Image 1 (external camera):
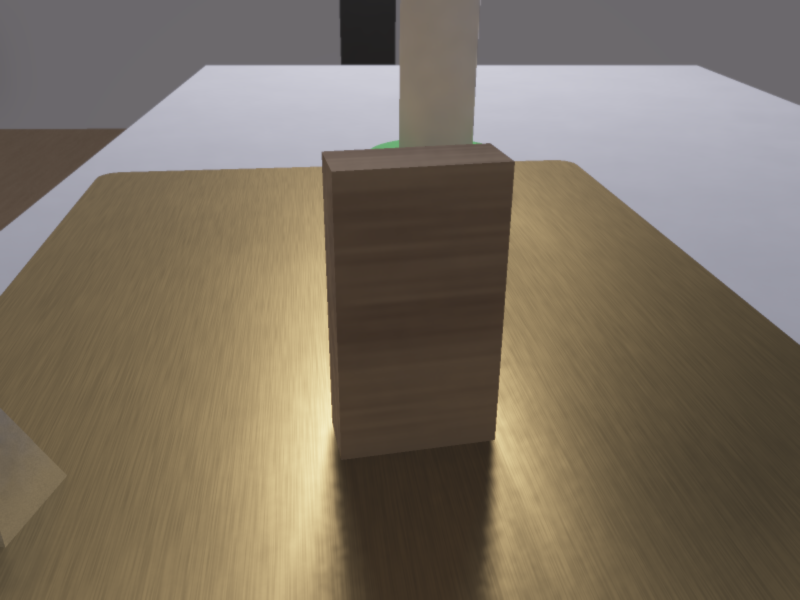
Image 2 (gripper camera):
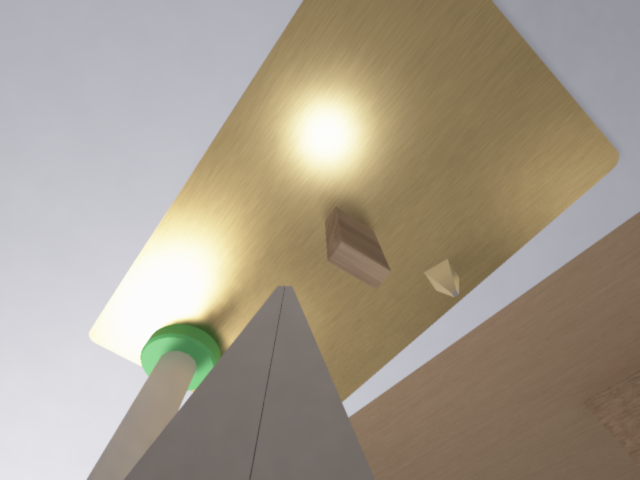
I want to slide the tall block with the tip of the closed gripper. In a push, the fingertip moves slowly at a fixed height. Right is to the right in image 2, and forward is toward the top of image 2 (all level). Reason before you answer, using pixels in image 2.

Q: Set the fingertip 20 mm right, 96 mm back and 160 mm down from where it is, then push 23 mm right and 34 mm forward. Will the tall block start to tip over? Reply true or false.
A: Center of mass: [353, 243]
Path: [327, 285] to [353, 251]
The push is 56 mm up, and the edge of the base is 10 mm past the center of mass.
Tipping takes table friction over about 0.2, and most tables have more.
Answer: true
